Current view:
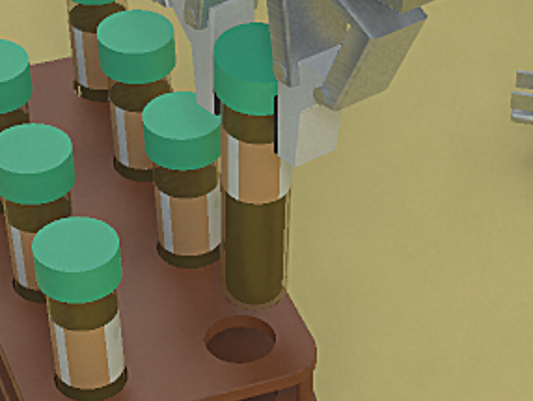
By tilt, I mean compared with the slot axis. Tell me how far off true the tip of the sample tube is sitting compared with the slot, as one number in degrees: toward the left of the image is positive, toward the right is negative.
2.3°

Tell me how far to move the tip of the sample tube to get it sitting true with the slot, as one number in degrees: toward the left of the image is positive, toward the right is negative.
-2.3°

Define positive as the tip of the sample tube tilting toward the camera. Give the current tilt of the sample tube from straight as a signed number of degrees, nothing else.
-6.3

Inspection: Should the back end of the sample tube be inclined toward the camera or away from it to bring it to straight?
The back end should be inclined 6.3° away from the camera.

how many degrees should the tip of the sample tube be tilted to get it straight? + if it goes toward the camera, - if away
+6.3°

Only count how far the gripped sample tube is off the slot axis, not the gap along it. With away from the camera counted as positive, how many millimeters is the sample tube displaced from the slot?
6 mm

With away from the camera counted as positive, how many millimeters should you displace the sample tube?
-6 mm

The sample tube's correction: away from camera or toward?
Toward the camera.

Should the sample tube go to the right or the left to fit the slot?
It should go to the left.
